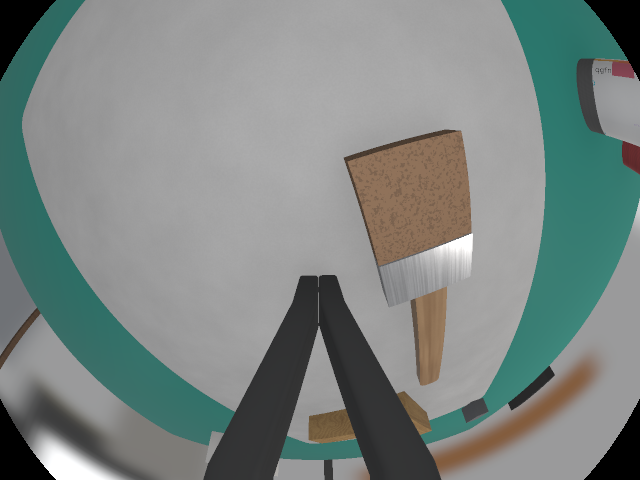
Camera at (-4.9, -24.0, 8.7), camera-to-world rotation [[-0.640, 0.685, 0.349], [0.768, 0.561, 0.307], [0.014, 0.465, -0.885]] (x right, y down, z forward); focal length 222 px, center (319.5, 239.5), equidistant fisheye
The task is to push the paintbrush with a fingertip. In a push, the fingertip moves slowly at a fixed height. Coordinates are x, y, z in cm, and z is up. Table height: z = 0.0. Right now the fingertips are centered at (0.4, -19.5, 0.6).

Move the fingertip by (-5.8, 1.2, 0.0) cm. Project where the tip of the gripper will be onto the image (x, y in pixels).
(425, 219)

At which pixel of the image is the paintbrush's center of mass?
(427, 292)

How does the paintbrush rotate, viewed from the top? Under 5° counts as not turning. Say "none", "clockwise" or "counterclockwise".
clockwise

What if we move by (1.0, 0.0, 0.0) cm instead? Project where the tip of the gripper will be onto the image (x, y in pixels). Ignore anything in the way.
(305, 302)
